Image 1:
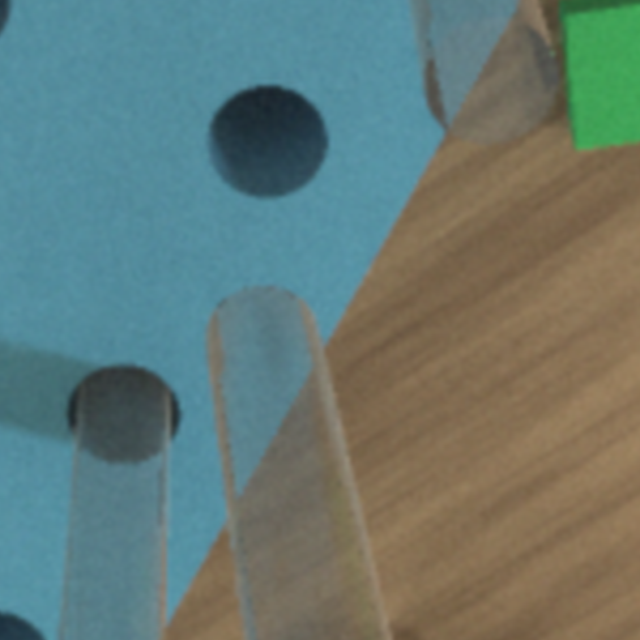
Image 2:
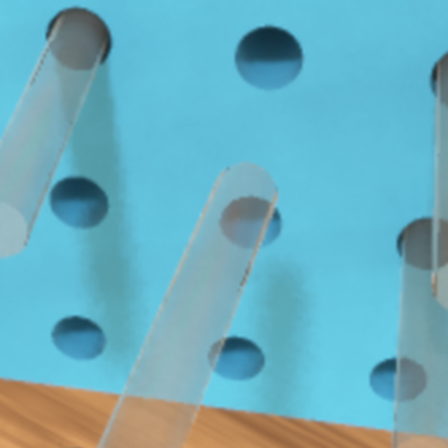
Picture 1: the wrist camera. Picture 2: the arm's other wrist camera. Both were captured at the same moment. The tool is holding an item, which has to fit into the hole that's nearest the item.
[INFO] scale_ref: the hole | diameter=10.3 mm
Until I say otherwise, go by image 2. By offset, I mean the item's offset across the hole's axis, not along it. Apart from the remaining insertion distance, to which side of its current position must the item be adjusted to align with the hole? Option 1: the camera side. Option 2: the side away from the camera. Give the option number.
1
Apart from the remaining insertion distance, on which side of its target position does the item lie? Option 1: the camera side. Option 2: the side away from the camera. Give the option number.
2
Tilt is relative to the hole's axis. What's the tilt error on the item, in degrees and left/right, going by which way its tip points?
6° right
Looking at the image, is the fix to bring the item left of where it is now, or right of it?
The fix is to bring it left.
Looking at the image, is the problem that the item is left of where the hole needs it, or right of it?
It's right of it.
